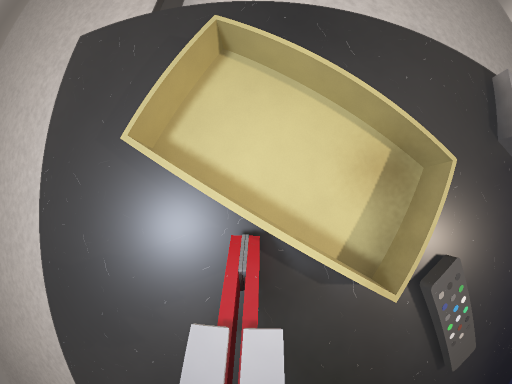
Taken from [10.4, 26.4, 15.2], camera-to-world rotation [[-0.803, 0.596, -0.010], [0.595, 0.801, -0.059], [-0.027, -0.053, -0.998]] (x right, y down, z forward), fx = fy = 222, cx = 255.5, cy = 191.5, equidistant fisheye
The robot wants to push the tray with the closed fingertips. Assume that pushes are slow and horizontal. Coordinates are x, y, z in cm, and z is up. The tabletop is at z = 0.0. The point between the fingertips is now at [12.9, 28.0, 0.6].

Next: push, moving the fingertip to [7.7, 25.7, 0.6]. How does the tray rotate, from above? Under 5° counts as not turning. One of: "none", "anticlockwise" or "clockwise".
none
